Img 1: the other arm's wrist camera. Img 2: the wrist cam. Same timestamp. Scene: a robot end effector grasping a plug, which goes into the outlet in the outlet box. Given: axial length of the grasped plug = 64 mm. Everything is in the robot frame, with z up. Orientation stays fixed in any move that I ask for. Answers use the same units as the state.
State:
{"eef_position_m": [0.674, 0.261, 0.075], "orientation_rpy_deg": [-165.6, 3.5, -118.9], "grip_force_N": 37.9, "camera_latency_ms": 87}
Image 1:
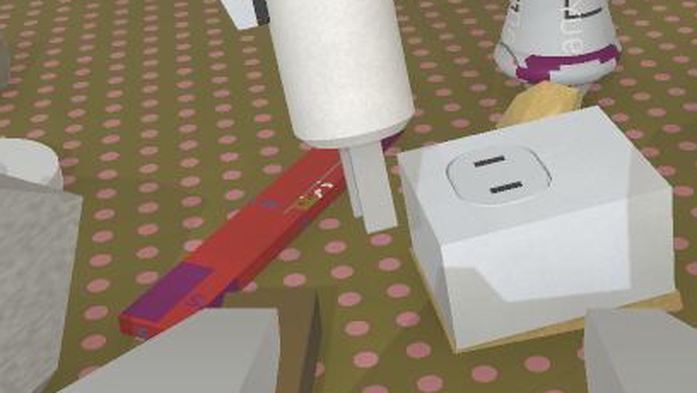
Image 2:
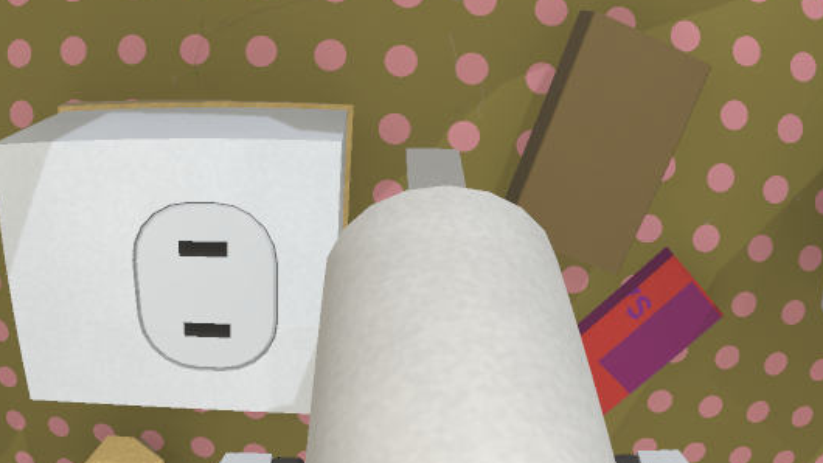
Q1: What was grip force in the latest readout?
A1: 37.9 N
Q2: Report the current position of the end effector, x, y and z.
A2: [0.674, 0.261, 0.075]
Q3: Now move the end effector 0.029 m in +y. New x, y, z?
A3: [0.674, 0.290, 0.075]
